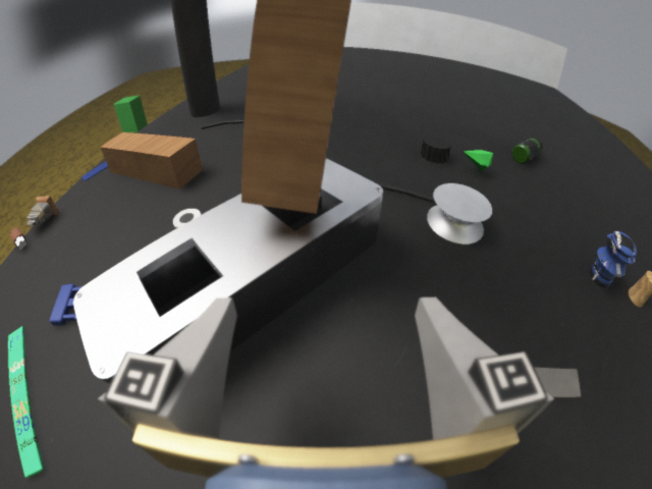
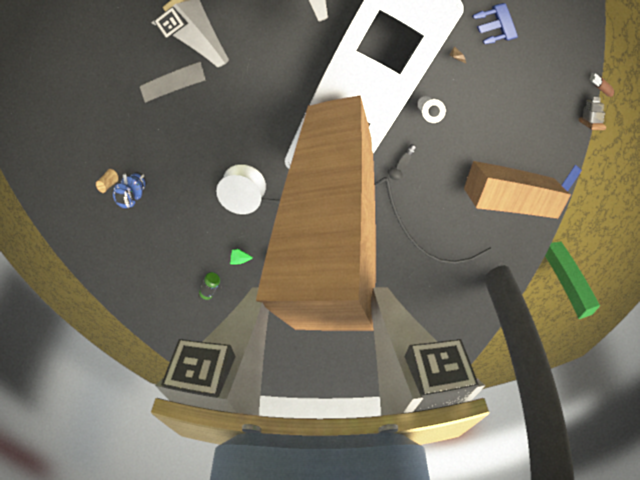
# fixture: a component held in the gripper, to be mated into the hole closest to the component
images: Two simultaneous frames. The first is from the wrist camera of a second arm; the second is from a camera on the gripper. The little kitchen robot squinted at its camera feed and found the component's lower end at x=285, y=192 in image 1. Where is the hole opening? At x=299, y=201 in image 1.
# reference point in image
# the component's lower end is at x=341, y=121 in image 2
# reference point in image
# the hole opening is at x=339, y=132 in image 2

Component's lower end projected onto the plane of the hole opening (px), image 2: x=340, y=115
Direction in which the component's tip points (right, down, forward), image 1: [-0.14, 0.82, 0.55]

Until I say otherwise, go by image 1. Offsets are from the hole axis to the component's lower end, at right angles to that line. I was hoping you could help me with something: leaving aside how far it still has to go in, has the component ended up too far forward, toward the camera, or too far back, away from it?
forward

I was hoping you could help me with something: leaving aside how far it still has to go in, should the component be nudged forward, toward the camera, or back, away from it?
back
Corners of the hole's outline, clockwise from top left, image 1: x=256, y=201, x=302, y=177, x=343, y=201, x=295, y=231

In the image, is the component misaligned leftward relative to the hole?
Yes

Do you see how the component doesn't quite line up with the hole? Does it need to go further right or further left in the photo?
It needs to go further right.
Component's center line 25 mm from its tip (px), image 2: x=339, y=139
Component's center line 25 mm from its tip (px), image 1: x=289, y=151
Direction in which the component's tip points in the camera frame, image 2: [0.11, -0.83, 0.55]

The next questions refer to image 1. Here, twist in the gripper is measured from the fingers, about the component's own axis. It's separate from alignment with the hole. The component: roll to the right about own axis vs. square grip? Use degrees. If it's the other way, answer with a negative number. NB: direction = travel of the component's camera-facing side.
18

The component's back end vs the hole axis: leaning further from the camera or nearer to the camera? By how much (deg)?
Further, 10 degrees

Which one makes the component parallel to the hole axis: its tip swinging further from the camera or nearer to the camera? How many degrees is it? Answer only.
Further, 10 degrees

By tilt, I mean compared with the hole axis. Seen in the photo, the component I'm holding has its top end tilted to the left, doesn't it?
No

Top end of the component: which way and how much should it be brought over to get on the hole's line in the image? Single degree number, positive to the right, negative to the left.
-10°
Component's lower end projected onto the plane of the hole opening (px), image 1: x=287, y=215
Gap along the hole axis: 17.0 mm

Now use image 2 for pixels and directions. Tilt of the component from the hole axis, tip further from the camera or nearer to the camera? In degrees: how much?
Nearer, 13 degrees

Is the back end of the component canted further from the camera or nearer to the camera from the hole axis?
Further

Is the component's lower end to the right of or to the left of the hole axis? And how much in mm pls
Right, 2.3 mm

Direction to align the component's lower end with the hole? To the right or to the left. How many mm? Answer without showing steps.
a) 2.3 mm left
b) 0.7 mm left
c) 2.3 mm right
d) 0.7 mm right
a
